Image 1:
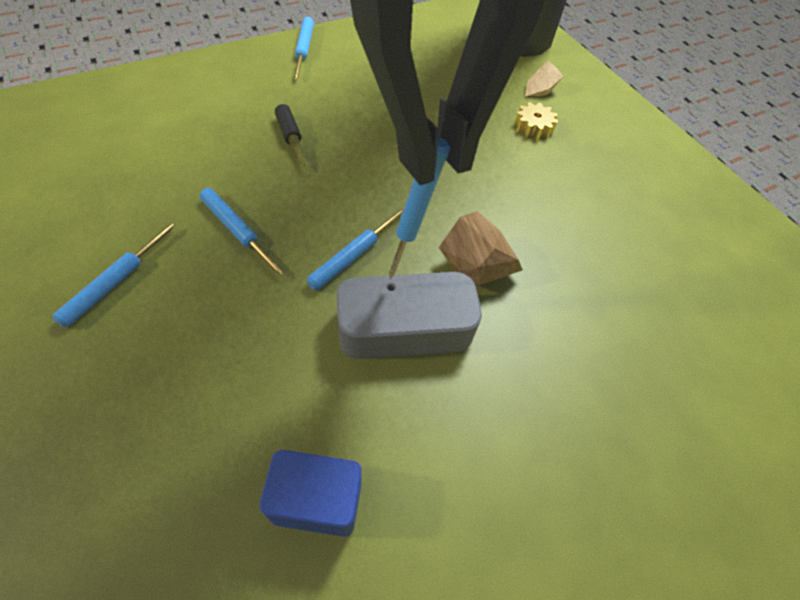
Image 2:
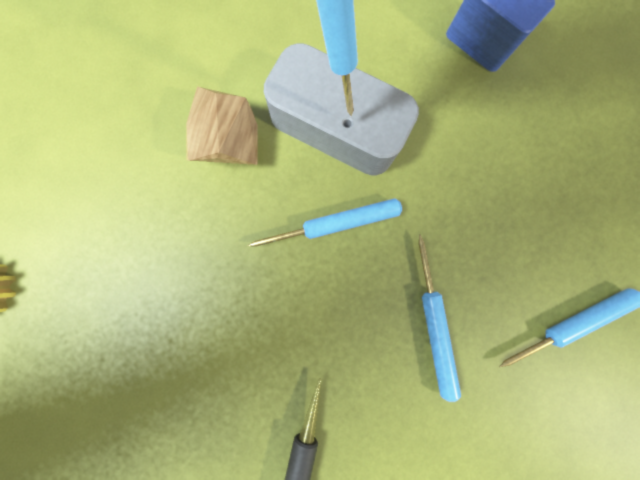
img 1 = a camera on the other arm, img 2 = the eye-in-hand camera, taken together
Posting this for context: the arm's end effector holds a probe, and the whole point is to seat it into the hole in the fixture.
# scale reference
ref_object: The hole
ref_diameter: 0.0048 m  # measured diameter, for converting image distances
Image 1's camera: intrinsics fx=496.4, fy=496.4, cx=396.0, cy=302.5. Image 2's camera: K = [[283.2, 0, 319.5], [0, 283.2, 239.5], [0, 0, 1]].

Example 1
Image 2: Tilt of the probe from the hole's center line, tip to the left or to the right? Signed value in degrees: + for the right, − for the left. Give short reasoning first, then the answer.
Tip at (351, 116)
50 mm back along its center line: (340, 36)
If it were straight, that would be at (369, 36)
The difference has a component of 28.8 px to the left
At about 2.85 px/mm, that's 28.8 / 2.85 = 10.1 mm
Its back end leans asin(10.1 / 50) = 12° that way, so its tip points to the right
=> 12
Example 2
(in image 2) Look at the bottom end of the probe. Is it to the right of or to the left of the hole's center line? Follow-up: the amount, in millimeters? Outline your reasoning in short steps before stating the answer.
Tip at (351, 116), hole at (347, 122)
Gap along the axis ≈ 8.0 mm
Pushed straight in, it lands at (349, 124)
Its miss has a component of 2.1 px to the right
Scale that way ≈ 1.81 px/mm
Offset = 2.1 / 1.81 = 1.2 mm
=> Right, 1.2 mm
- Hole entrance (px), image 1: (391, 287)
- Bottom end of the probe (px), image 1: (389, 279)
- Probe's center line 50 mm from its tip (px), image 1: (412, 217)
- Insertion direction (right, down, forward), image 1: [-0.07, 0.54, 0.84]
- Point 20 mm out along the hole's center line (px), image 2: (352, 100)
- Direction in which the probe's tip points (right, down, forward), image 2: [0.19, 0.14, 0.97]
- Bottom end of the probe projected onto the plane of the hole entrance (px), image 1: (389, 286)
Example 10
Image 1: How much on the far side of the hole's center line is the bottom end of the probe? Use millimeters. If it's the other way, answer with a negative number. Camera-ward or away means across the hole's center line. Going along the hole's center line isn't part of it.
0.0
